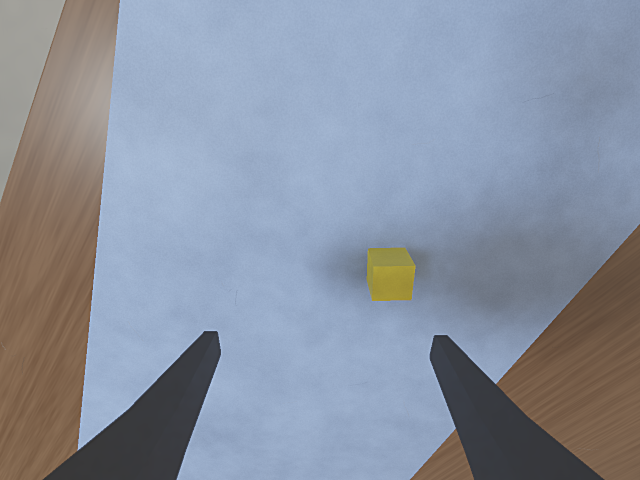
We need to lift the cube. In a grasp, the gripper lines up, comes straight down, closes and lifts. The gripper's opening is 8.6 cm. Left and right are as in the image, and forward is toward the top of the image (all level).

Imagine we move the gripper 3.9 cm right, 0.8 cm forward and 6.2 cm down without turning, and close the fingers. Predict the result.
It's held firmly, and lifts cleanly.

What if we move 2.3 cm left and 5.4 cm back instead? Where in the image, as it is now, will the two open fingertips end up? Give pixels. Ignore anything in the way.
(186, 427) and (365, 430)

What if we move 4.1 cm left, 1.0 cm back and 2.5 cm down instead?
(155, 319) and (329, 322)

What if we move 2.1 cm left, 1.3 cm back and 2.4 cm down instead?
(194, 326) and (368, 329)

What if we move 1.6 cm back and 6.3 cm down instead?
(254, 288) and (393, 290)

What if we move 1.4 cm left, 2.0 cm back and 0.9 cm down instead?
(200, 359) and (386, 362)

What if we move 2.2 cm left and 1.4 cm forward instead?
(157, 313) and (380, 317)

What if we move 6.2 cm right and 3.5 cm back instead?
(366, 402) and (556, 405)
